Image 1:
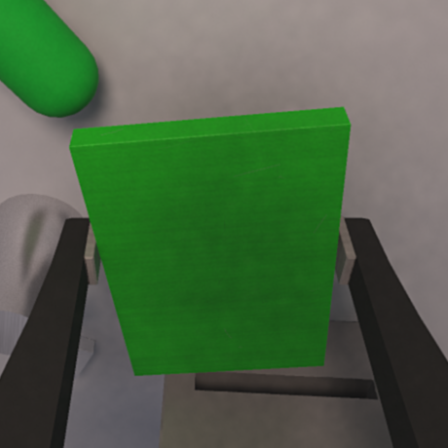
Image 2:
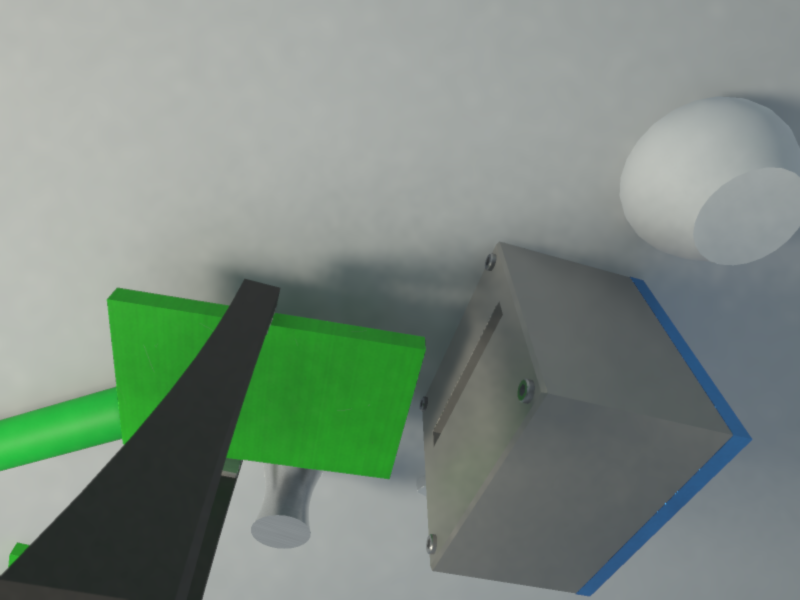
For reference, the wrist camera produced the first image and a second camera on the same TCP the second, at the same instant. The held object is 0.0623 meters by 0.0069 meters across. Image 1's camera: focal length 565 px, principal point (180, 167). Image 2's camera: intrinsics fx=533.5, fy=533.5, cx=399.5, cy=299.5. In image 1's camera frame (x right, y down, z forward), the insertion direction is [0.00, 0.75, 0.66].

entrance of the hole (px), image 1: (284, 384)
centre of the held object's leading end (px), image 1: (227, 362)
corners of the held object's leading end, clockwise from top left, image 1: (136, 357), (319, 347), (323, 366), (134, 376)
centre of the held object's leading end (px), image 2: (406, 413)
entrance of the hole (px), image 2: (463, 379)
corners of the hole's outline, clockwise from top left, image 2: (498, 300), (502, 314), (433, 447), (432, 431)
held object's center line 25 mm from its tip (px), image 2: (335, 403)
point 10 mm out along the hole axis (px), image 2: (435, 373)
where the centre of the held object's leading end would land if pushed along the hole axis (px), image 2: (442, 420)
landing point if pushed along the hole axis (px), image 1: (225, 382)
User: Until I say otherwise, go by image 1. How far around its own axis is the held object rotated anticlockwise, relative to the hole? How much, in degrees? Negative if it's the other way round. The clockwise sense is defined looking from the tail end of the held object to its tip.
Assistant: 3
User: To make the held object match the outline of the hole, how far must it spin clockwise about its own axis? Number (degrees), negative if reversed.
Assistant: 3
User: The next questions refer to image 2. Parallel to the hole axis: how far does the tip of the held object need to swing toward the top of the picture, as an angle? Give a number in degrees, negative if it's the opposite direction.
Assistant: -4
